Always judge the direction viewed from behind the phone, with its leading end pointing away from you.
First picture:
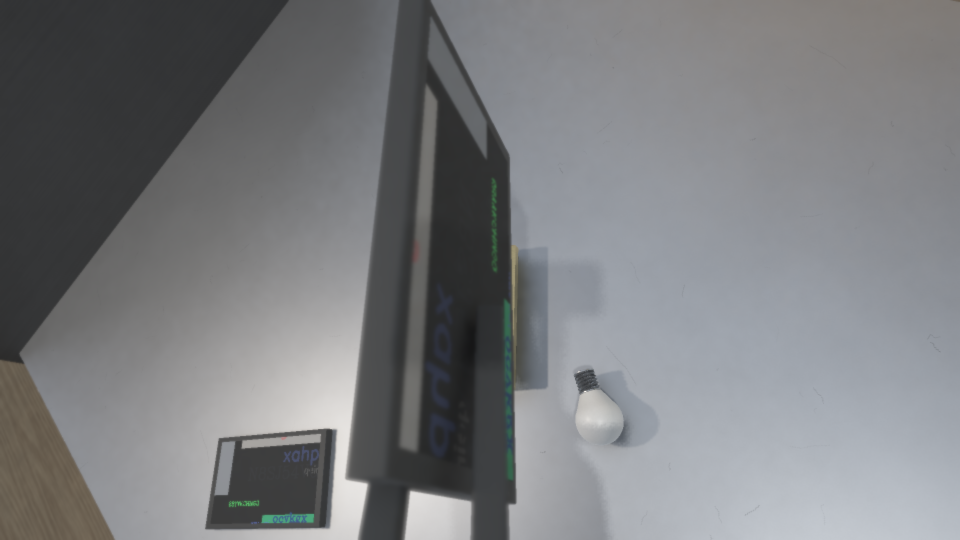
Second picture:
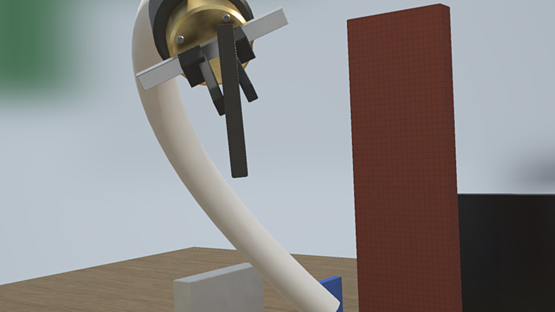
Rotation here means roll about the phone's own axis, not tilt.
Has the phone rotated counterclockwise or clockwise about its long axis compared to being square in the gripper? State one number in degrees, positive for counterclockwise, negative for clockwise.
20
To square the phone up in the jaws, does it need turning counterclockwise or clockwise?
Clockwise
